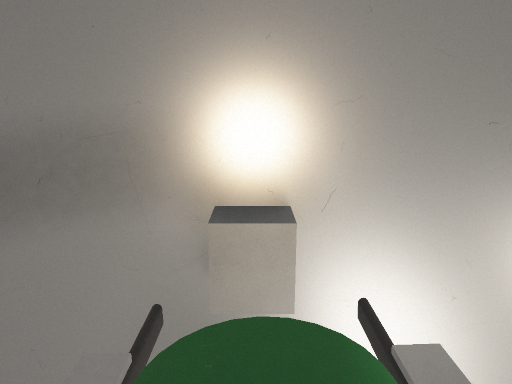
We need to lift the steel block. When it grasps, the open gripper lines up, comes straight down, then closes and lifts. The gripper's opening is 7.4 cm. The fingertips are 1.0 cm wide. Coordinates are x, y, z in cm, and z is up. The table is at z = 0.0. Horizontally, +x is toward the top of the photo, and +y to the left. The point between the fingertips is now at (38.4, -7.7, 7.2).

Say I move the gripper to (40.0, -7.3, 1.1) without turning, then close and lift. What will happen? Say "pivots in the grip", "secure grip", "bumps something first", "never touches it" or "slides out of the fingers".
secure grip
